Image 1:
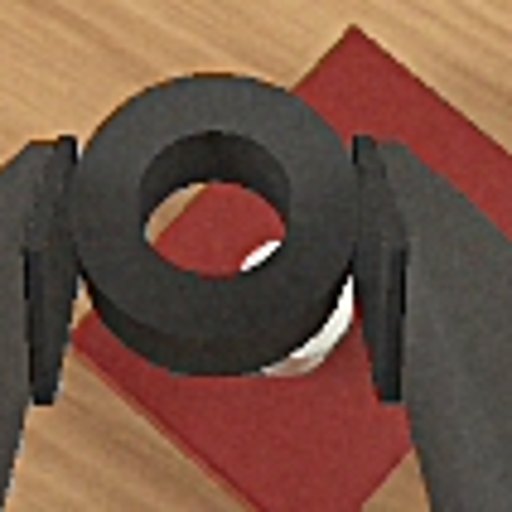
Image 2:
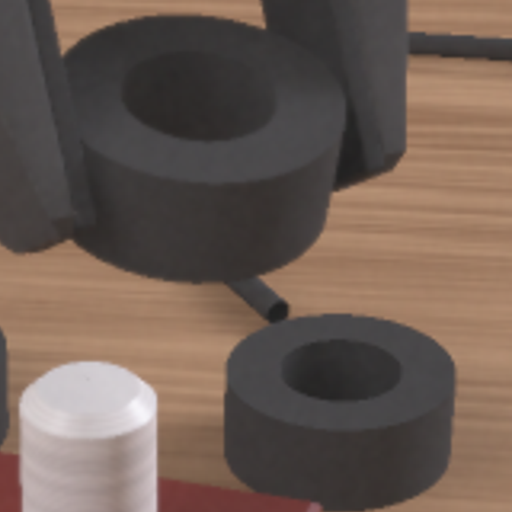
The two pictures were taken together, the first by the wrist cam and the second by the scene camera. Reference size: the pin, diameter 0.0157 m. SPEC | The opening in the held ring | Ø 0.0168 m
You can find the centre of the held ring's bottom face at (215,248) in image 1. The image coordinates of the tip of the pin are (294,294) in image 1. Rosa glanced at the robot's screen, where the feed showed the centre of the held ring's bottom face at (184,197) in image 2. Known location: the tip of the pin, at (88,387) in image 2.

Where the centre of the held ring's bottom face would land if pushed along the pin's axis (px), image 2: (181,372)
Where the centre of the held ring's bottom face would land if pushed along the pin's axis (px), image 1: (210,283)
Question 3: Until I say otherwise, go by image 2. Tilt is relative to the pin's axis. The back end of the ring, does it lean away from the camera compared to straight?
No
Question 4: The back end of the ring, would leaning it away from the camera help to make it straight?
Yes
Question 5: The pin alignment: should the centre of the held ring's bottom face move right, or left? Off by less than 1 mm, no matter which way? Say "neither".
Left
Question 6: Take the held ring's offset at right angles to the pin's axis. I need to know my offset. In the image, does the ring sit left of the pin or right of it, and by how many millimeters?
Right of it, 10.5 mm
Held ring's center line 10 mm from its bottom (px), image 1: (214,213)
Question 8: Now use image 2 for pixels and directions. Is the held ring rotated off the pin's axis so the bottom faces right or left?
Left
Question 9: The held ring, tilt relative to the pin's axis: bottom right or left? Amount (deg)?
6° left
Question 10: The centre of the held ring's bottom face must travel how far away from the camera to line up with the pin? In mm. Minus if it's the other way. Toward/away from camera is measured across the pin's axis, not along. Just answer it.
-3.2
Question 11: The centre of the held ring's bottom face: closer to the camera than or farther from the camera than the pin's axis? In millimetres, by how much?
3.2 mm farther
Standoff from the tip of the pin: 22.2 mm
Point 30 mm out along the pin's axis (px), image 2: (86,146)
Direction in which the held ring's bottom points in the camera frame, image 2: [-0.04, 0.70, 0.71]
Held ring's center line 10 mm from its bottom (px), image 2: (194,120)
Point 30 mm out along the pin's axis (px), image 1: (316,246)
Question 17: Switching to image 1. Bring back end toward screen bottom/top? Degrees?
Toward screen bottom, 10°
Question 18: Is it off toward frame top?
Yes
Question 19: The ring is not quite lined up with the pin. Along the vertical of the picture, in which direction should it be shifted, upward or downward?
Downward
